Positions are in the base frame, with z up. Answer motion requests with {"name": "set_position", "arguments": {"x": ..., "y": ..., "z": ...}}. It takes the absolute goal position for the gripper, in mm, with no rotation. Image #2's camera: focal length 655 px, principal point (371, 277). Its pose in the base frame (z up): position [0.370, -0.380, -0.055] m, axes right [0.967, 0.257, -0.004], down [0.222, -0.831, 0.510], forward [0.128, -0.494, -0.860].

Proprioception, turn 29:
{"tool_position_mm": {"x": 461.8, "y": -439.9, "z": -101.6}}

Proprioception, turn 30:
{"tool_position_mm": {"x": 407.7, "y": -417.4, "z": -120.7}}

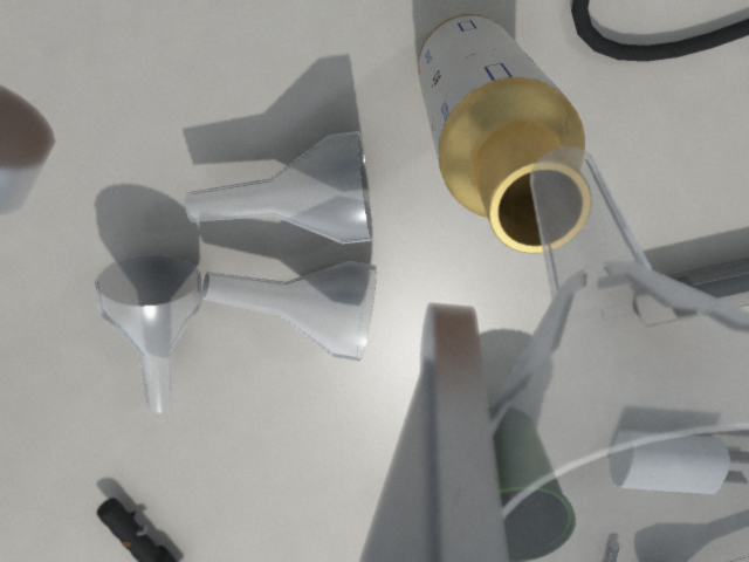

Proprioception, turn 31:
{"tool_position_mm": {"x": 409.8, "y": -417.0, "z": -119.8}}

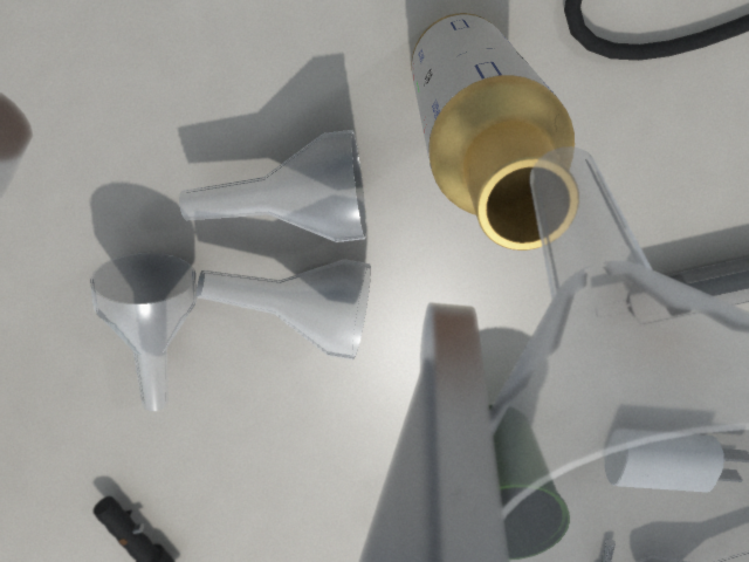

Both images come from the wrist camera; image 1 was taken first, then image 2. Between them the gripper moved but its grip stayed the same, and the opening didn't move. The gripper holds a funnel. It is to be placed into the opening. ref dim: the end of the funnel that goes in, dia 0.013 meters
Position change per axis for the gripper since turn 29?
{"x": -52.0, "y": 22.9, "z": -18.2}
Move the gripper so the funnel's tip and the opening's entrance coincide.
{"name": "set_position", "arguments": {"x": 411.4, "y": -428.7, "z": -133.6}}
